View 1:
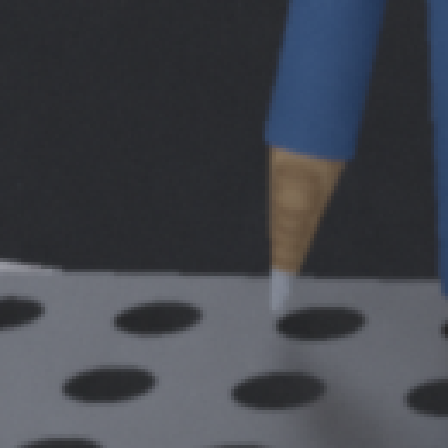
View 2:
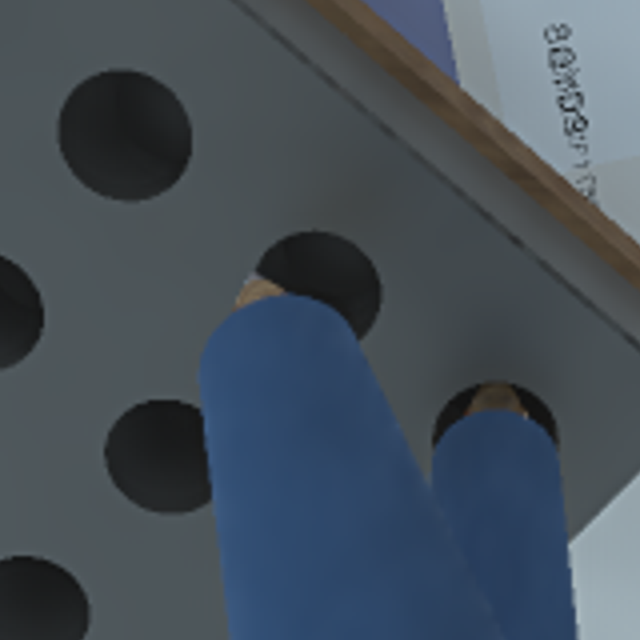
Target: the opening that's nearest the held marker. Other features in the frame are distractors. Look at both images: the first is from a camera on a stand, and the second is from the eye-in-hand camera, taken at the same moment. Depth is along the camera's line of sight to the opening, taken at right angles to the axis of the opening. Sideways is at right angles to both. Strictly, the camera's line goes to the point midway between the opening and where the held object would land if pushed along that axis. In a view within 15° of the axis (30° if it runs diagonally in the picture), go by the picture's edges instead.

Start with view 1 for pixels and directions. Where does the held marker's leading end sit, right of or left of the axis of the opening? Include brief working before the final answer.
Leading end at (276, 309), opening at (320, 323)
Gap along the axis ≈ 3.6 mm
Pushed straight in, it lands at (278, 327)
Its miss has a component of 42.8 px left
Scale that way ≈ 5.21 px/mm
Offset = 42.8 / 5.21 = 8.2 mm
Answer: left
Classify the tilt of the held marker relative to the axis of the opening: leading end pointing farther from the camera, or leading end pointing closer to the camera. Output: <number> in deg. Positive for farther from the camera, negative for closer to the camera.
-8
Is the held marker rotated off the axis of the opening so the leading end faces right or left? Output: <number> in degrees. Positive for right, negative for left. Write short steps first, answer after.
Leading end at (276, 309)
50 mm back along its center line: (328, 49)
If it were straight, that would be at (258, 53)
The difference has a component of 70.8 px right
At about 5.42 px/mm, that's 70.8 / 5.42 = 13.1 mm
Its rear end leans asin(13.1 / 50) = 15° that way, so its leading end points left
Answer: -15
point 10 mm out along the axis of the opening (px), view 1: (317, 274)
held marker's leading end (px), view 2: (253, 279)
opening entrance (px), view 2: (316, 293)
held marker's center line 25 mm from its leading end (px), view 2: (274, 349)
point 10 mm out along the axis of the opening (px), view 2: (304, 320)
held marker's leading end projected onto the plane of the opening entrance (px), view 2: (259, 270)
